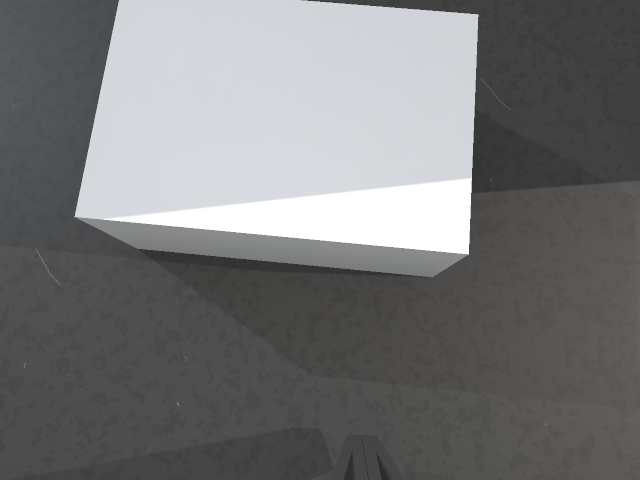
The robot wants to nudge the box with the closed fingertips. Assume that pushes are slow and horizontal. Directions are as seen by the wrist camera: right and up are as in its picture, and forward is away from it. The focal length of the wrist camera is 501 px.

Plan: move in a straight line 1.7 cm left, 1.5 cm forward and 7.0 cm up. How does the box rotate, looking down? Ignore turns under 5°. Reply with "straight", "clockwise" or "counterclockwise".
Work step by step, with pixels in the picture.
The push goes from (360, 455) to (298, 196).
In the picture, it goes mostly up.
The center of mass is at (290, 143). Projected to the push's height, it's at (292, 156).
The push's line passes through the center of mass.
Pushing up, through the center of mass, slides it with almost no turn.
Answer: straight

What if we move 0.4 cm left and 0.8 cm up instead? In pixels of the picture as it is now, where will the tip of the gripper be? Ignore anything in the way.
(347, 426)
